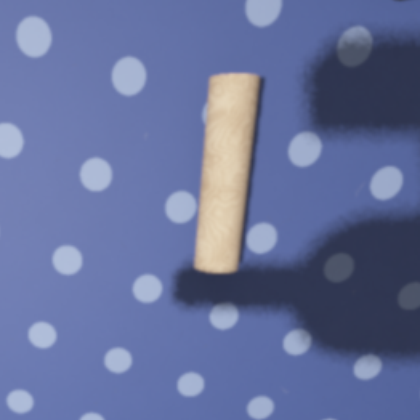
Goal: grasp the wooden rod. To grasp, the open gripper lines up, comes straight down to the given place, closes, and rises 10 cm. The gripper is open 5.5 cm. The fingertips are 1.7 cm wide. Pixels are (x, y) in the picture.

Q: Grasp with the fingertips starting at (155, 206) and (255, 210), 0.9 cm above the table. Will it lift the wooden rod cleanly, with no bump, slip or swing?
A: Yes
